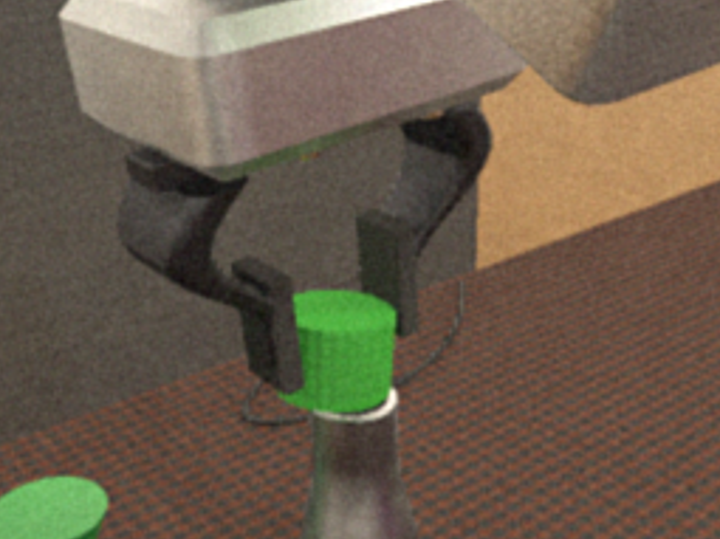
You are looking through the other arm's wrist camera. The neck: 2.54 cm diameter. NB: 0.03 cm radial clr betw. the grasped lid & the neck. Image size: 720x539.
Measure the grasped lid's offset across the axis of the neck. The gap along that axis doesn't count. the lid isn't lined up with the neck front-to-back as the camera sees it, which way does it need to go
back, away from the camera

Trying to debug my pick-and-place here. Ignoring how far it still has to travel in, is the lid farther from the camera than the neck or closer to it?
Closer

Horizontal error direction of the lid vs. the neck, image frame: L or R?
L

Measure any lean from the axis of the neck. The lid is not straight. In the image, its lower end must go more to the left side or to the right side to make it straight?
right

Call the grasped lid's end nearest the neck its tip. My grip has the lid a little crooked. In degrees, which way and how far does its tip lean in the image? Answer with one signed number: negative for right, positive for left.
4.4°

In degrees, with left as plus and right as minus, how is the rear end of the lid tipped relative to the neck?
-4.4°

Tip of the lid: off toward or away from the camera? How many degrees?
Toward, 5.3°
